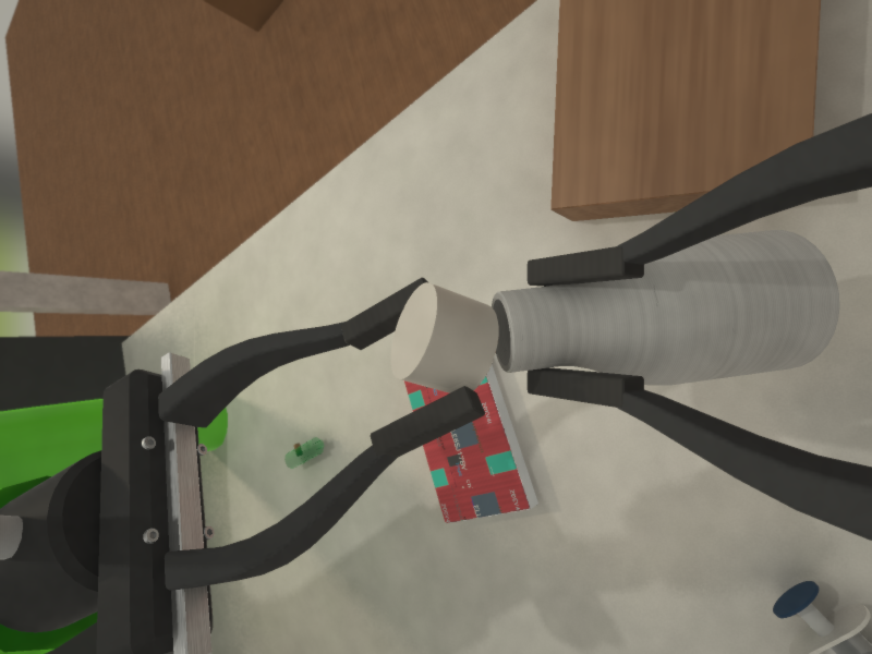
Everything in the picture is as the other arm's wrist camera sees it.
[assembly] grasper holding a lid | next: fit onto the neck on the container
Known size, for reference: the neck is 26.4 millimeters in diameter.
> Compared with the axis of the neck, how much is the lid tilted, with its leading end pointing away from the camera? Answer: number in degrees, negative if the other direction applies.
20
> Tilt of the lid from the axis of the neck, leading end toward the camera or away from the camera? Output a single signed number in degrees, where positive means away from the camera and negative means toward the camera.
20
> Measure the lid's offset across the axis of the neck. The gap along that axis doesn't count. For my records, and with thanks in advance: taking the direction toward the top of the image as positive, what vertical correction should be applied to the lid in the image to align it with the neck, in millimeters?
+4.3 mm
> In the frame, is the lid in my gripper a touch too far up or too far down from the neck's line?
down
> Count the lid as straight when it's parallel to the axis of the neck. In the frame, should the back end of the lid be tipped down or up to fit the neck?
down
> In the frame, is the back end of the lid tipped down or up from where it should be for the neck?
up
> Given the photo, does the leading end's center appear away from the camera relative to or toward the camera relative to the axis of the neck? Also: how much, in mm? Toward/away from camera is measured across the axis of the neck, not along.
Away, 2.5 mm
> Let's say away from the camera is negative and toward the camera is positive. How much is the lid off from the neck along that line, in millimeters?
-2.5 mm
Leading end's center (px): [471, 349]
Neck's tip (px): [500, 332]
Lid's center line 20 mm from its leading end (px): [416, 331]
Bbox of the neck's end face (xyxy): [491, 293, 512, 371]
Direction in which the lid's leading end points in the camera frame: [0.87, 0.29, 0.40]
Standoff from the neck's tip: 9.9 mm
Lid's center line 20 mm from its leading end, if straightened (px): [410, 356]
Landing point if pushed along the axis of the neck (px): [500, 345]
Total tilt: 30°
